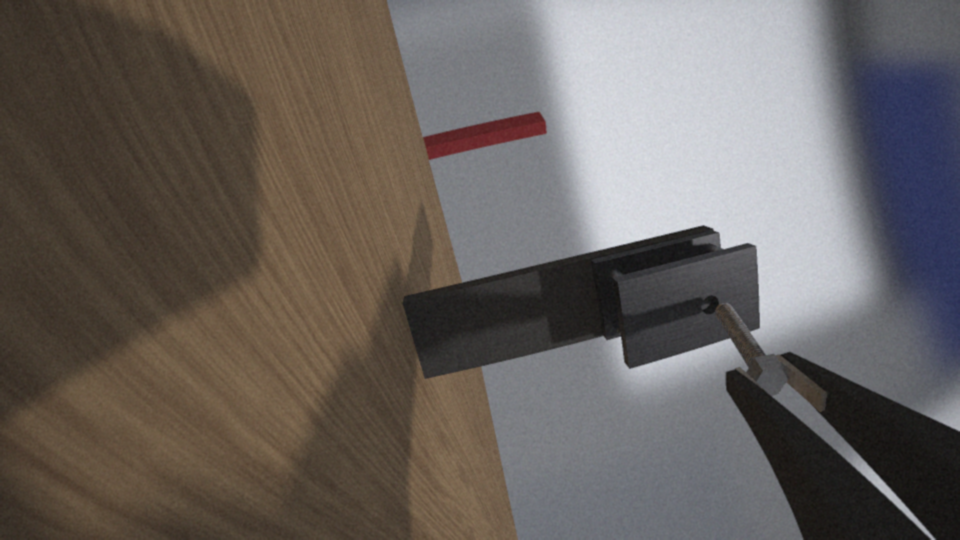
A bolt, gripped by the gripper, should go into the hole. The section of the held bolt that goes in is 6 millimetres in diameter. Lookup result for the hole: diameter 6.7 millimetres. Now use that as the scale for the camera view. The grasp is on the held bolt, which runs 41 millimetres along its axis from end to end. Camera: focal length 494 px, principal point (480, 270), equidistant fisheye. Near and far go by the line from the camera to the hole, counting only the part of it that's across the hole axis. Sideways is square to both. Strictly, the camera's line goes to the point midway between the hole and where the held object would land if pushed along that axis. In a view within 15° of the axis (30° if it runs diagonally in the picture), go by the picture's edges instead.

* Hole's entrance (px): (710, 305)
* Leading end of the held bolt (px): (723, 310)
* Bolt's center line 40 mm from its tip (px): (769, 380)
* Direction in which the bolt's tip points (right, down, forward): [0.14, -0.35, 0.93]
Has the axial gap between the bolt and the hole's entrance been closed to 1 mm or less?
No
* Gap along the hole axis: 7.8 mm
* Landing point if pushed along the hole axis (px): (711, 303)
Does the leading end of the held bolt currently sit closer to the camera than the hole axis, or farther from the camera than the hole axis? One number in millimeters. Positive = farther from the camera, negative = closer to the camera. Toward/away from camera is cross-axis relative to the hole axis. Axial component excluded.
0.2
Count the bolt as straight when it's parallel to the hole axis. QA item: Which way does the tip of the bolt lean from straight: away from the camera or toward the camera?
The tip leans 6.8° away from the camera.
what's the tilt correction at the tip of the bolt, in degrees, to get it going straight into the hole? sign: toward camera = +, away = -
+6.8°
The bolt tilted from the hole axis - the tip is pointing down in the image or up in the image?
Up
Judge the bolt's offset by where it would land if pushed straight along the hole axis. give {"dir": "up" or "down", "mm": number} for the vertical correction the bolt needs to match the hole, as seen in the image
{"dir": "down", "mm": 0.8}
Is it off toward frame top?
Yes
